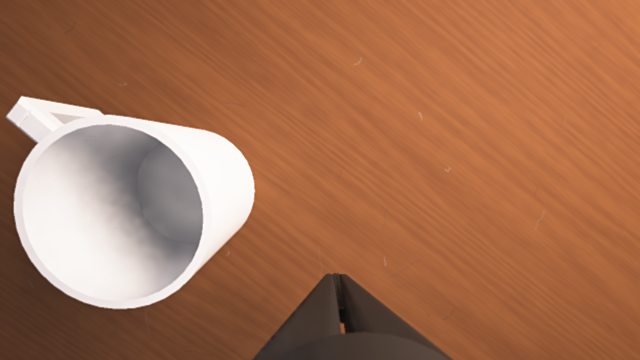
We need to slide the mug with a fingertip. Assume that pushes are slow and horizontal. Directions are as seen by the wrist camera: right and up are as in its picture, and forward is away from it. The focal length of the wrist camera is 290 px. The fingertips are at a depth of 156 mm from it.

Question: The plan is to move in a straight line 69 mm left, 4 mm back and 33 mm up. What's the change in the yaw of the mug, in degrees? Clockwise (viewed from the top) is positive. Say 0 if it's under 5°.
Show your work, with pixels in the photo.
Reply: The push goes from (335, 279) to (204, 217).
In the photo, it goes mostly left.
The center of mass is at (162, 190). Projected to the push's height, it's at (148, 193).
The push's line passes through the center of mass.
Pushing left, through the center of mass, slides it with almost no turn.
Answer: 0
